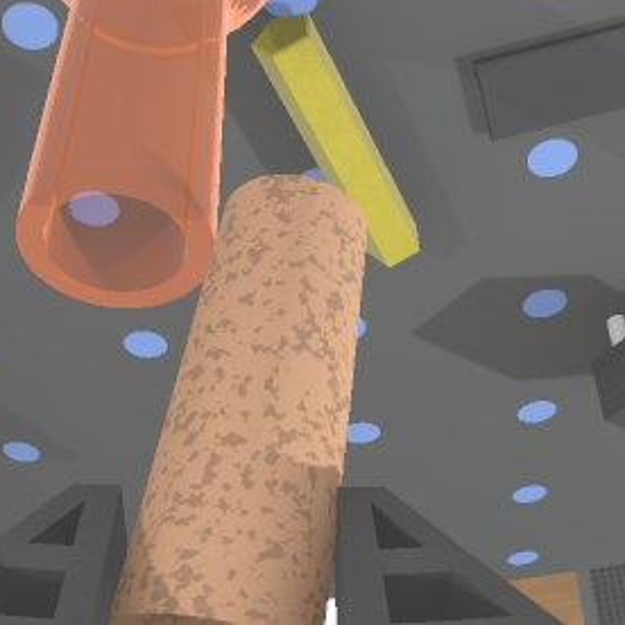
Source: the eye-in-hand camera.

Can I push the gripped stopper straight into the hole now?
Not yet. Tilt the gripped stopper's rear end 9 degrees right and 3 degrees to the near side, pivoting on its tip. Shift the gripped stopper 18 mm left and 11 mm to the far side. Then slide it straight in.
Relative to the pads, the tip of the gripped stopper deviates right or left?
Right
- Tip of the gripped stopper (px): (295, 224)
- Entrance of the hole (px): (114, 245)
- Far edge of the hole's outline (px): (115, 291)
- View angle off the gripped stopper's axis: 49 degrees
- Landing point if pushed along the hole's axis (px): (294, 183)
